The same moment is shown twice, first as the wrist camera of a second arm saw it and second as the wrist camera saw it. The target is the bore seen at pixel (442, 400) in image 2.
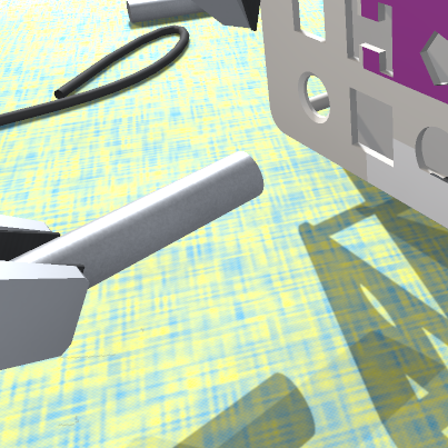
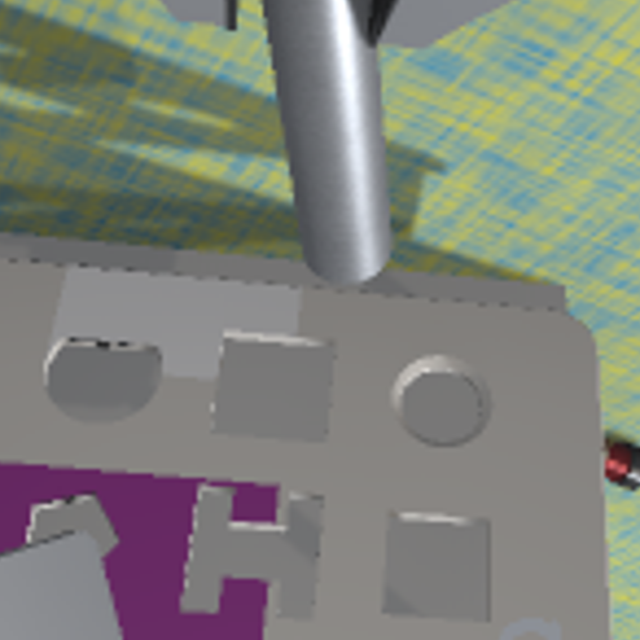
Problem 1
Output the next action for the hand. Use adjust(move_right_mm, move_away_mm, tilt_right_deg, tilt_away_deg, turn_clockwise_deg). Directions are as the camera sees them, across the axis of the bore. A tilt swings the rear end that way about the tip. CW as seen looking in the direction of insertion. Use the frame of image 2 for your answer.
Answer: adjust(18.0, -2.9, 8, 0, 0)
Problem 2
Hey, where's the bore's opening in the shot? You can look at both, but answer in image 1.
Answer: [313, 97]
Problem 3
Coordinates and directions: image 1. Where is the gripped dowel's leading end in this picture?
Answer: [247, 173]
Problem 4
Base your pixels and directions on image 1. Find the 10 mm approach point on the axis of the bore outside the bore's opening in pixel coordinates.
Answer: [284, 107]
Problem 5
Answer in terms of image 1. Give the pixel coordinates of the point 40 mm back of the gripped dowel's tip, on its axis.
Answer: [97, 250]
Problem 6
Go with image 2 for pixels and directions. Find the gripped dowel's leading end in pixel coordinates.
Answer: [347, 246]
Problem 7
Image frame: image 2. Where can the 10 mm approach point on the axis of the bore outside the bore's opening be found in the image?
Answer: [450, 370]
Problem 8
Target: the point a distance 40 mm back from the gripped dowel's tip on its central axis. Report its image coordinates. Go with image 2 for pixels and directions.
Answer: [323, 44]
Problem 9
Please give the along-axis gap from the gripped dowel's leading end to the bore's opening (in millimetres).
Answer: 33.2 mm
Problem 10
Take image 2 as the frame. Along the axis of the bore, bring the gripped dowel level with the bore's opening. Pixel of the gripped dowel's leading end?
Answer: [332, 361]
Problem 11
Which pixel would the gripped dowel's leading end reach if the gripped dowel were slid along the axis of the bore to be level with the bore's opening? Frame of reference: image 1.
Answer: [351, 132]
